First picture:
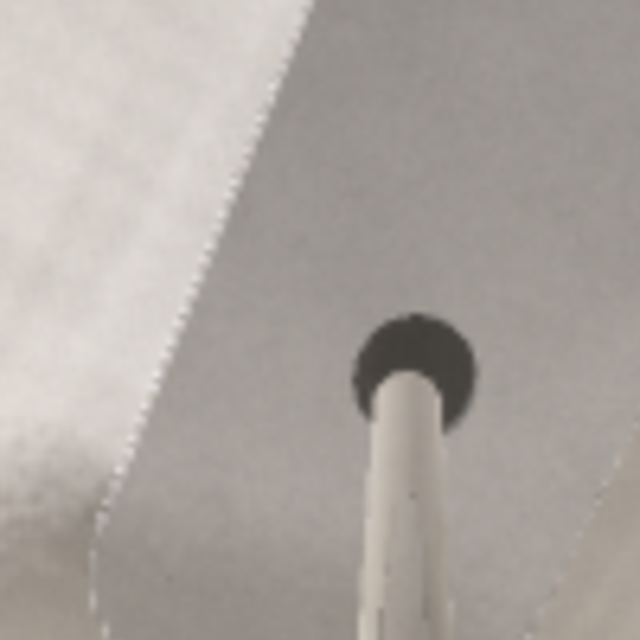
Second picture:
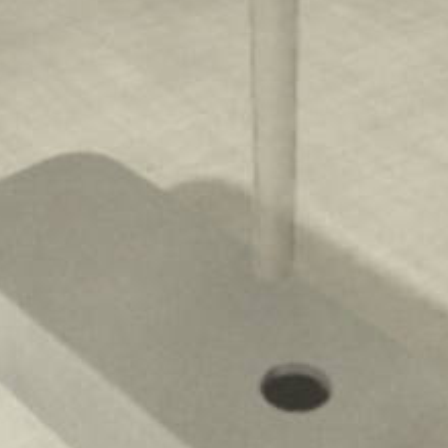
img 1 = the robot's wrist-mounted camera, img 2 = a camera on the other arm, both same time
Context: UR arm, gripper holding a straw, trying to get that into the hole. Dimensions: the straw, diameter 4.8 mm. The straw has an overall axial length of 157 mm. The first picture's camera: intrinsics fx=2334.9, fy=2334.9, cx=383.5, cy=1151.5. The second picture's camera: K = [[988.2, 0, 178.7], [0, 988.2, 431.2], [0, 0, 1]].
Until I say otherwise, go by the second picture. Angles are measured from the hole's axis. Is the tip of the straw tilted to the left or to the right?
The tip is tilted to the right.
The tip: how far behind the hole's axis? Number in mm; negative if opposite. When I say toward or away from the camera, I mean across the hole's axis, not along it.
-1.3
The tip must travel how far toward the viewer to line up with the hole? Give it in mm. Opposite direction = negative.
-1.3
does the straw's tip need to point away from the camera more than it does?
no
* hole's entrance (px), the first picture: (415, 380)
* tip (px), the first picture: (407, 406)
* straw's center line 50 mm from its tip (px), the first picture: (404, 622)
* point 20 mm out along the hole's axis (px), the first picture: (438, 443)
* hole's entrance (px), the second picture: (296, 386)
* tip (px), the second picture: (275, 268)
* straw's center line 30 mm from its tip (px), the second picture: (274, 40)
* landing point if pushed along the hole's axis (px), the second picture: (269, 392)
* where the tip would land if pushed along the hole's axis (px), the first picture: (385, 342)
